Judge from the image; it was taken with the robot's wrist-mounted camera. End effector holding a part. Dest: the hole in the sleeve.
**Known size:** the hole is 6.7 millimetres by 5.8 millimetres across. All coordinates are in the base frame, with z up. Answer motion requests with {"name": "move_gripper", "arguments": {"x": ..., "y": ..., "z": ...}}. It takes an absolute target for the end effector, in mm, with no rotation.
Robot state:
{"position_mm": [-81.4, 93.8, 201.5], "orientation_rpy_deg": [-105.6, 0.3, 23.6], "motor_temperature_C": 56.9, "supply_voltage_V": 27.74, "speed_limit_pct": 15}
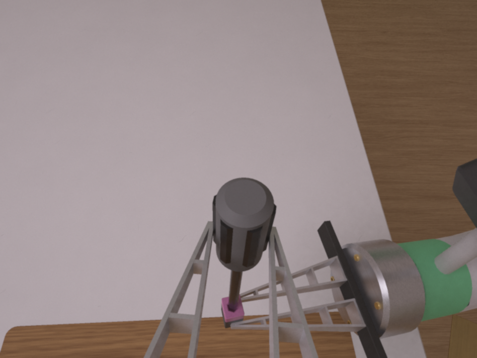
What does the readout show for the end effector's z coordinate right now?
201.5

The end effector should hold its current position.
{"name": "move_gripper", "arguments": {"x": -81.4, "y": 93.8, "z": 201.5}}
